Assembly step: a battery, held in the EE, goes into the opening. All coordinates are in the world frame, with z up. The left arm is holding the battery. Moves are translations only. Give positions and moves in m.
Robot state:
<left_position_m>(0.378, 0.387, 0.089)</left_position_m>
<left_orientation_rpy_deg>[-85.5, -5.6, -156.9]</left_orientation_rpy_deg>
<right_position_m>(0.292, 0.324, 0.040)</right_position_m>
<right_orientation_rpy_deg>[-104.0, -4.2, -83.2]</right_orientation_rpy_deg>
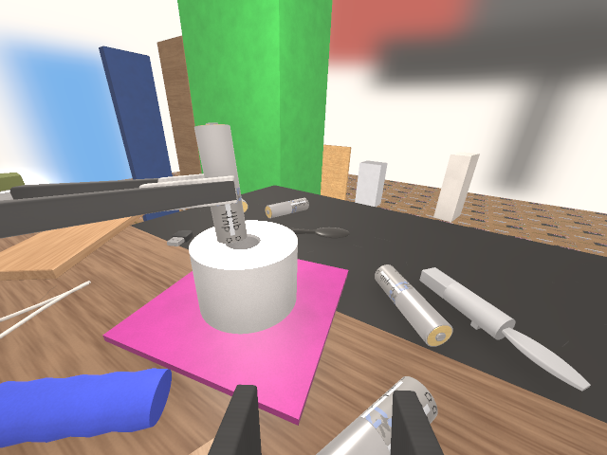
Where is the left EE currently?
(0.378, 0.387, 0.089)

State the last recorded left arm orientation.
[-85.5, -5.6, -156.9]
